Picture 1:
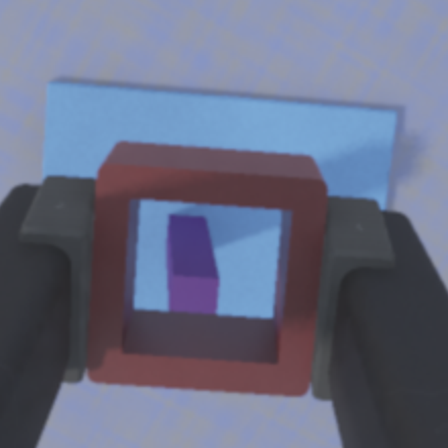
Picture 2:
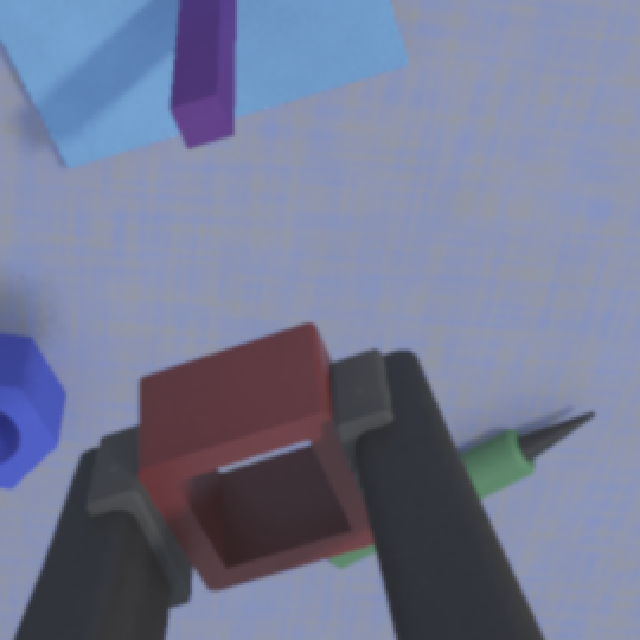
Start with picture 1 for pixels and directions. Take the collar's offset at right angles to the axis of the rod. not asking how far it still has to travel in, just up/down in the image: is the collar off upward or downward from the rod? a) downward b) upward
b

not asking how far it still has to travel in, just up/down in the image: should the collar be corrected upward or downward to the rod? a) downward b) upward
a

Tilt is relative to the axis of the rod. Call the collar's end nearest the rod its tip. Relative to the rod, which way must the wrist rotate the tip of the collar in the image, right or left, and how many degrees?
Left, 4 degrees

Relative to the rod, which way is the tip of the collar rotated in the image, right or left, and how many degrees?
Right, 4 degrees
